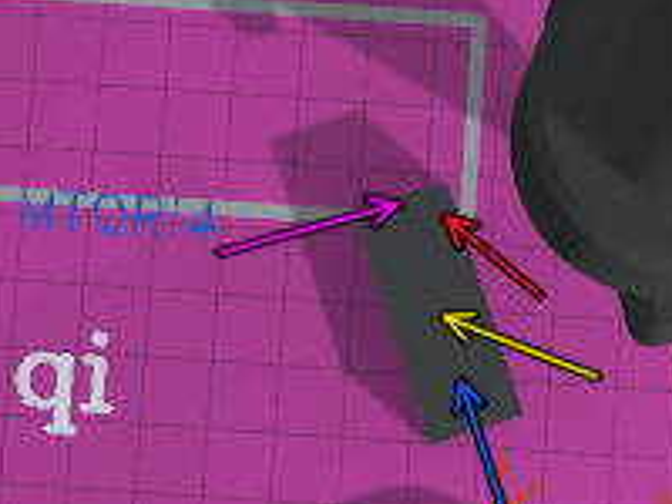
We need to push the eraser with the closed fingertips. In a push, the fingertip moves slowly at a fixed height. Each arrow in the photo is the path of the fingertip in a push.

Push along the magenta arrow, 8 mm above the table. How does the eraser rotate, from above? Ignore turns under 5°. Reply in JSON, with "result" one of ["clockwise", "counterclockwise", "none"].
{"result": "clockwise"}
